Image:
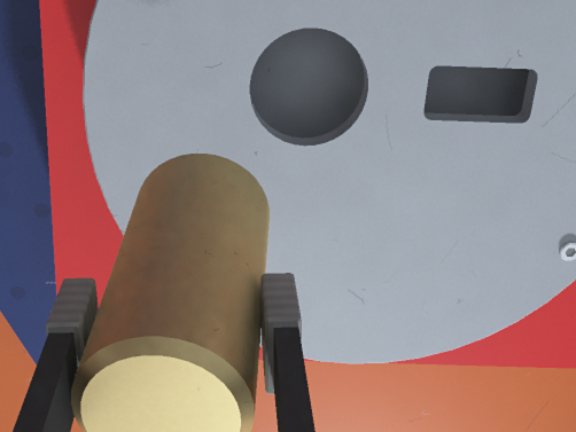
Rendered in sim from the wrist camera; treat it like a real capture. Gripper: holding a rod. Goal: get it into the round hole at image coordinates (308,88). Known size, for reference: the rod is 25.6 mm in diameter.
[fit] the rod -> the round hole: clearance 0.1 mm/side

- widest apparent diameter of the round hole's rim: 121 px
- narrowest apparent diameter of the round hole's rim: 115 px

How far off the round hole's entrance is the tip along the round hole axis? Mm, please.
Hard to tell from nearly end-on: roughly 25 to 45 mm. A look from the side would settle it.
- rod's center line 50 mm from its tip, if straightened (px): [196, 341]
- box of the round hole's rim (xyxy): [249, 28, 368, 145]
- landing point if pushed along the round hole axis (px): [206, 158]

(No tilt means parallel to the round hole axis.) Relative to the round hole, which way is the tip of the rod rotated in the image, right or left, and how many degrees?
Right, 6 degrees

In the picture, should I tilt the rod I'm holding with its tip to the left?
Yes
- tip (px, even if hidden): [203, 209]

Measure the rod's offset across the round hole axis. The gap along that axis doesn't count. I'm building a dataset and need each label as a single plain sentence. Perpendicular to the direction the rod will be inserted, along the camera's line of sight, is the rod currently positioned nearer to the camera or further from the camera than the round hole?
It is positioned further from the camera.

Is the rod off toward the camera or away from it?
away

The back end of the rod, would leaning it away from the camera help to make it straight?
No

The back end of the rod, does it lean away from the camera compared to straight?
Yes
